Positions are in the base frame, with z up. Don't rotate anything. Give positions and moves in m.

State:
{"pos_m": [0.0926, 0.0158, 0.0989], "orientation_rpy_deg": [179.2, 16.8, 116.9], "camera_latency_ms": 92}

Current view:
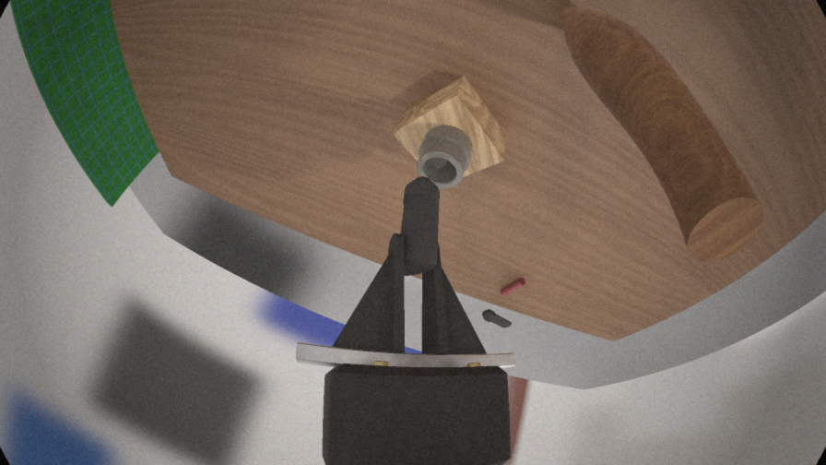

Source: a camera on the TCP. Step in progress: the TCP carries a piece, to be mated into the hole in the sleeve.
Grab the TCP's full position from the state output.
[0.0926, 0.0158, 0.0989]
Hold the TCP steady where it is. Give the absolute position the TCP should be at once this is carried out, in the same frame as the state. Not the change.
[0.0926, 0.0158, 0.0989]
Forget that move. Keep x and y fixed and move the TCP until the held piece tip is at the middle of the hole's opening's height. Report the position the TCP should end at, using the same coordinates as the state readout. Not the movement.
[0.0926, 0.0158, 0.0867]
